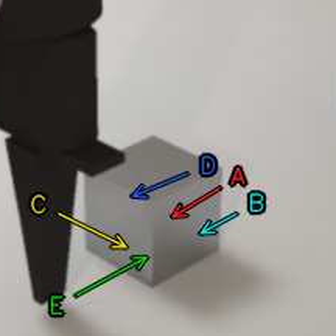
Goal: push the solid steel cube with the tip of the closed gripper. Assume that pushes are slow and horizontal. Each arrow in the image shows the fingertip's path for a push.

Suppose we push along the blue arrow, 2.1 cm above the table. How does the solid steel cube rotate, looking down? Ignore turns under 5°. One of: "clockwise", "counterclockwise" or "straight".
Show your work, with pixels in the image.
The push goes from [187, 173] to [132, 196].
In the image, it goes mostly left.
The center of mass is at [152, 209]. Projected to the push's height, it's at [152, 216].
The push's line passes above the center of mass.
Pushing left, above the center of mass, turns it counterclockwise.
Answer: counterclockwise
